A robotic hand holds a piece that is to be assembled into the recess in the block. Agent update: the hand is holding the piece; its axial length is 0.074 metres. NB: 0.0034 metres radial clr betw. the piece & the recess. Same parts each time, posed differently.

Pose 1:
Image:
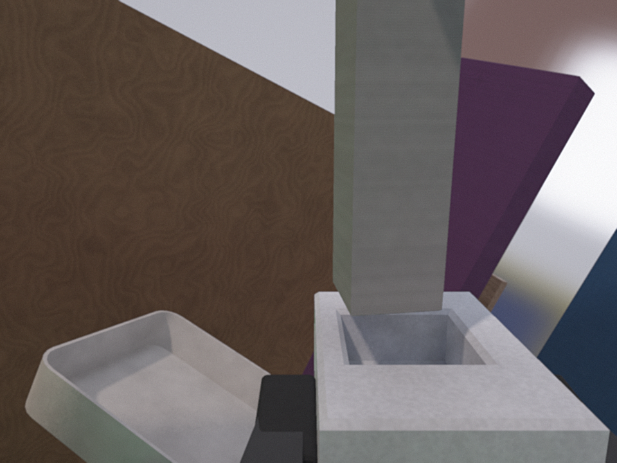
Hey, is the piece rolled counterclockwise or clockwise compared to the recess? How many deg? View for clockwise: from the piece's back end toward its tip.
Counterclockwise, 7.8 deg
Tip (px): (383, 296)
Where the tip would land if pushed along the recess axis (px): (381, 332)
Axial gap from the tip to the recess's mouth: 7.1 mm

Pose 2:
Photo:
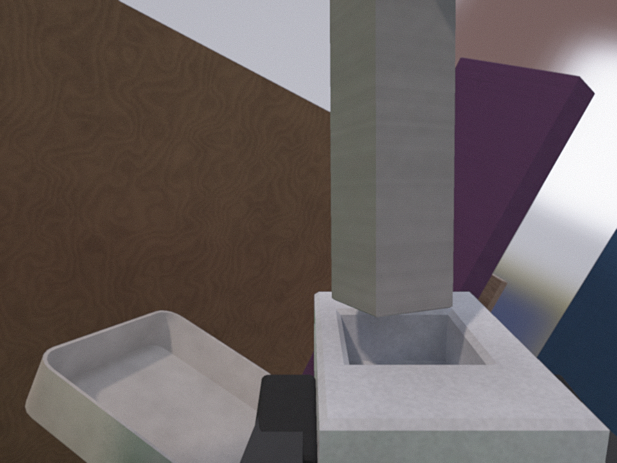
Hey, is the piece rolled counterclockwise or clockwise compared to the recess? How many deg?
Counterclockwise, 24.2 deg
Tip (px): (389, 303)
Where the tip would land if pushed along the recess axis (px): (388, 332)
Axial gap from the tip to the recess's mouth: 5.6 mm

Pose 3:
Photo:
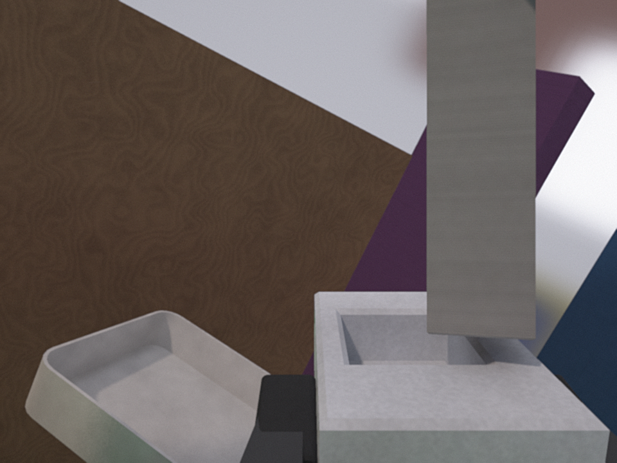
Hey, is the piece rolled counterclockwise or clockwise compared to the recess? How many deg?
Clockwise, 16.6 deg
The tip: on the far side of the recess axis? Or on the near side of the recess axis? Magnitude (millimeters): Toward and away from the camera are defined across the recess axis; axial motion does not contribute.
Near side, 3.3 mm
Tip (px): (476, 327)
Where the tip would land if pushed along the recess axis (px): (474, 348)
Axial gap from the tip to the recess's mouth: 3.9 mm

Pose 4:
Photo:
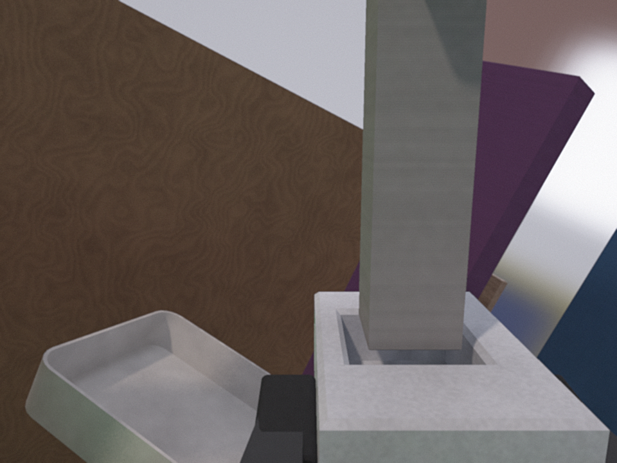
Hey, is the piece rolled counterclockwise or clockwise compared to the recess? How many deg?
0.0 deg
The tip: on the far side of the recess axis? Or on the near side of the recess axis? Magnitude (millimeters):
0.0 mm
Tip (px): (405, 331)
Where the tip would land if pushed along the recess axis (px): (405, 332)
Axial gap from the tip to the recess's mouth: 0.1 mm

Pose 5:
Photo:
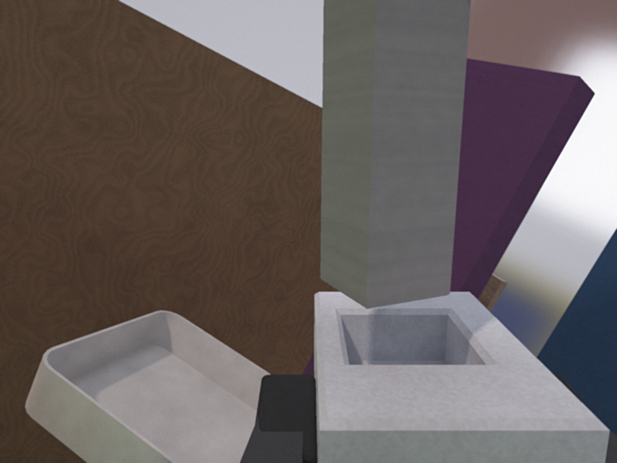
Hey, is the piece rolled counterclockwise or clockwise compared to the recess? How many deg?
Counterclockwise, 24.3 deg
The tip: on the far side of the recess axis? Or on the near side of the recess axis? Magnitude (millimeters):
Near side, 6.0 mm
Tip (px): (381, 287)
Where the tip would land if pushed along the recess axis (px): (379, 344)
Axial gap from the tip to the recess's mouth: 10.4 mm

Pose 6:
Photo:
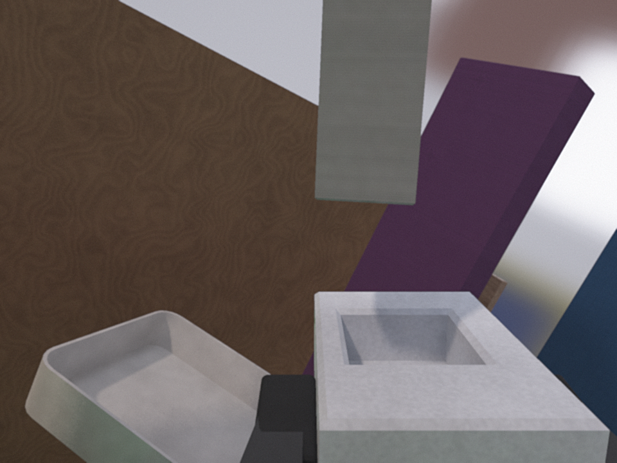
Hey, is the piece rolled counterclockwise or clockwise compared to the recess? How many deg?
Clockwise, 8.8 deg
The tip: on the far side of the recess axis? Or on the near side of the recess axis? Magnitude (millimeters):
Near side, 1.7 mm
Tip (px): (365, 196)
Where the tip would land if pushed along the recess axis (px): (362, 333)
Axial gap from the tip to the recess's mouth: 25.2 mm

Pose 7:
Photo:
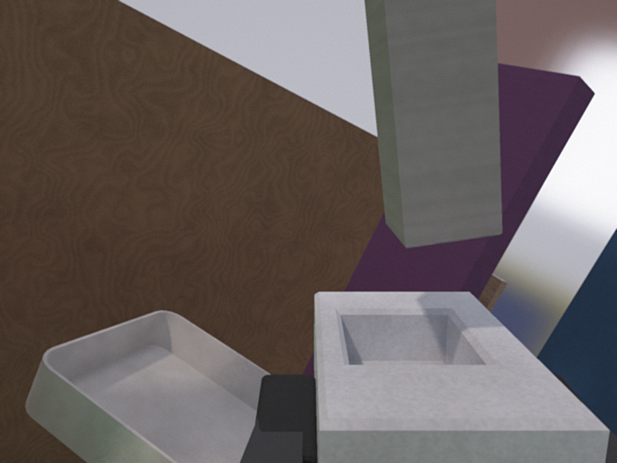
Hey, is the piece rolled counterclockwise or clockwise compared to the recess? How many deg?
Counterclockwise, 2.1 deg
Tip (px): (438, 229)
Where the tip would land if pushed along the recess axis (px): (432, 332)
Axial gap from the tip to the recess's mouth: 19.5 mm

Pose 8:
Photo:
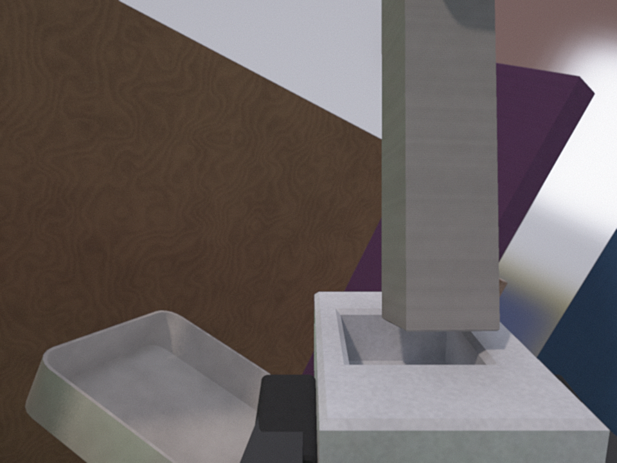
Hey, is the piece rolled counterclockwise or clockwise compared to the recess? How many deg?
Counterclockwise, 5.3 deg
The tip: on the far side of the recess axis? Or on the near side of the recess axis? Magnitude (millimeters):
Near side, 1.2 mm
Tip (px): (435, 324)
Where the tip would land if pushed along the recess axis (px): (435, 338)
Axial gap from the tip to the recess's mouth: 2.6 mm
